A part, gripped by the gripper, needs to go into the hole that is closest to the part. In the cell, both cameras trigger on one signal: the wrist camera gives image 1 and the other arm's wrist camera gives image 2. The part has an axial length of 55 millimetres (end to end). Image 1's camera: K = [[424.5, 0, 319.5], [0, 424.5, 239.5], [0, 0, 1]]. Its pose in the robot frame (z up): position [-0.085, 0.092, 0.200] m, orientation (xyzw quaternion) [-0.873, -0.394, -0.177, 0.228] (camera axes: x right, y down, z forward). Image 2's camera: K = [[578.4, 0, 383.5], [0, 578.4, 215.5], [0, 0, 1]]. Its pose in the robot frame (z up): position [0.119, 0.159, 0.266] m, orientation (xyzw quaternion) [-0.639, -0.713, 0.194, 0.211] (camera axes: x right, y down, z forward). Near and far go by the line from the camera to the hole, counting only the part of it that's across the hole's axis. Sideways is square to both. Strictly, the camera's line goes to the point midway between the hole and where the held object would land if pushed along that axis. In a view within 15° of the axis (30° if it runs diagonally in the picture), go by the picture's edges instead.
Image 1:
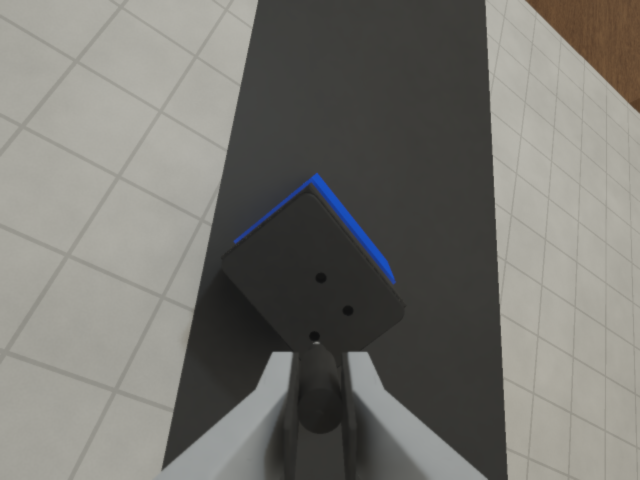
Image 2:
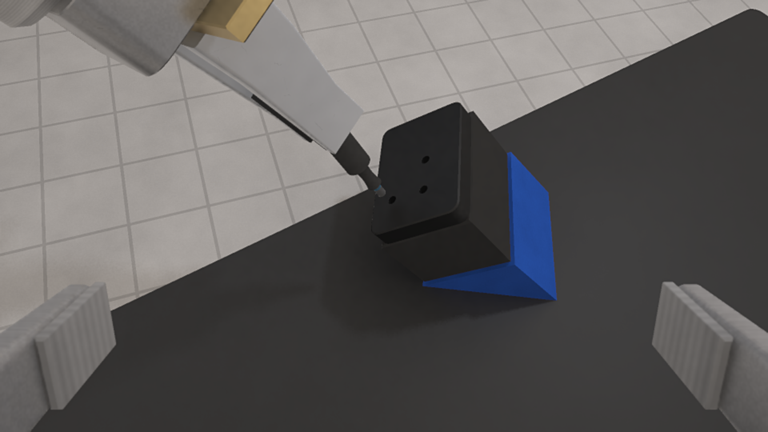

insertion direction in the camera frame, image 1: [0.00, -0.17, 0.99]

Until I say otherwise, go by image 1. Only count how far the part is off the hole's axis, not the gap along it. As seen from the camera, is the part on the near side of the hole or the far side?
far

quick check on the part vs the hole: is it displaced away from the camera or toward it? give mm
away from the camera, 1.0 mm
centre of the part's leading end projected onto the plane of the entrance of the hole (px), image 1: (317,338)

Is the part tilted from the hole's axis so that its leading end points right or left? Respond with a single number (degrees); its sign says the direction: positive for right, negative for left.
-1.2
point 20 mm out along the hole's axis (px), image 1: (313,358)
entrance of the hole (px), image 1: (314,336)
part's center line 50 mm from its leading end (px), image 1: (320,402)
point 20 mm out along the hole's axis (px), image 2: (366,176)
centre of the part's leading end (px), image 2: (382,193)
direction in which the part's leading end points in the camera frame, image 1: [-0.02, -0.05, 1.00]
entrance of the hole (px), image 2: (392,199)
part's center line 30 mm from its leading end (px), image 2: (346,150)
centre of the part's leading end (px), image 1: (316,346)

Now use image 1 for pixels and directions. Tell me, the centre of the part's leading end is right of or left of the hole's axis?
right

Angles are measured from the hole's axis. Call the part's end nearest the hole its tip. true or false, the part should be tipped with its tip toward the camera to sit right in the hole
true

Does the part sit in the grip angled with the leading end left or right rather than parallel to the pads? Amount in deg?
left, 1.4°
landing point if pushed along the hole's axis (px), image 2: (392,202)
